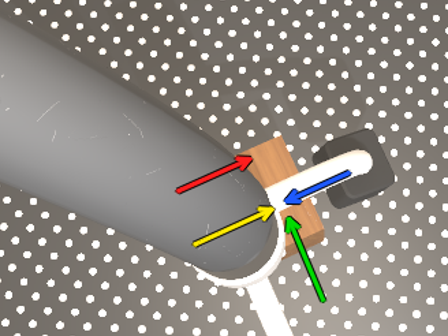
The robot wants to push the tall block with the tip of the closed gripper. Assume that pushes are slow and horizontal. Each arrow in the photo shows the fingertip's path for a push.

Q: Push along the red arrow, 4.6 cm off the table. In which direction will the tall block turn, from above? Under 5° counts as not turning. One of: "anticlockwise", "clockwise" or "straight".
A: clockwise
